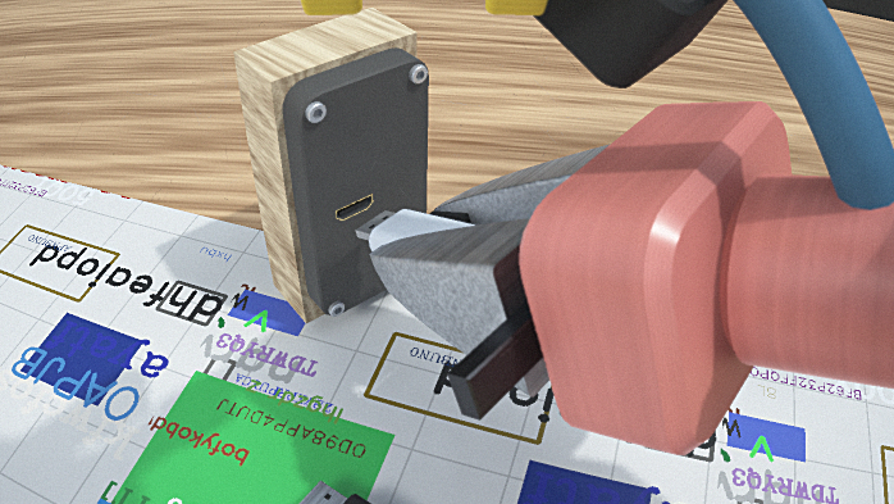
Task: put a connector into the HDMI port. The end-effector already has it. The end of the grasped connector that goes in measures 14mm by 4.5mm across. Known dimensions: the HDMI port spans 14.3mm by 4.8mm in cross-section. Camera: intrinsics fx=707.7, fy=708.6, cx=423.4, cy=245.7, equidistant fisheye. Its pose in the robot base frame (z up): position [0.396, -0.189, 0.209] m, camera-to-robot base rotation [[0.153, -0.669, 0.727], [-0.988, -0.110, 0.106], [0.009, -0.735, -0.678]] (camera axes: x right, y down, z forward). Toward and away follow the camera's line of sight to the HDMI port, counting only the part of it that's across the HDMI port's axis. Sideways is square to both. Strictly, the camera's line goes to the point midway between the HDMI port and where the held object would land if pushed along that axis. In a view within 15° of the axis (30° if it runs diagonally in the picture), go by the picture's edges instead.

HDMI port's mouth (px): [354, 208]
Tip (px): [371, 225]
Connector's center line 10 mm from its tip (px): [392, 231]
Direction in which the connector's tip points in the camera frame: [-0.72, -0.20, 0.66]
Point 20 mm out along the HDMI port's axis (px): [388, 240]
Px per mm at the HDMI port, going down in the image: 3.0
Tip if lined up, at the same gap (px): [371, 223]
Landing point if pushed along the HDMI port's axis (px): [355, 210]
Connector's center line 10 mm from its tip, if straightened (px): [389, 242]
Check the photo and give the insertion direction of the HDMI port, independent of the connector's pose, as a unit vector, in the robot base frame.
[0.69, 0.72, 0.00]
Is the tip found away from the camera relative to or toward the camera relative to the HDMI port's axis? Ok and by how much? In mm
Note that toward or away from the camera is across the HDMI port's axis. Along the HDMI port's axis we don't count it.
0.8 mm away
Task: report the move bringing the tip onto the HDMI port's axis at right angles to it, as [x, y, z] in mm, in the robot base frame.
[0.0, 0.0, 0.9]
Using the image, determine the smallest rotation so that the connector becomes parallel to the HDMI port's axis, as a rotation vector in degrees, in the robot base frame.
[13, -13, -11]
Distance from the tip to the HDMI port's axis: 0.9 mm
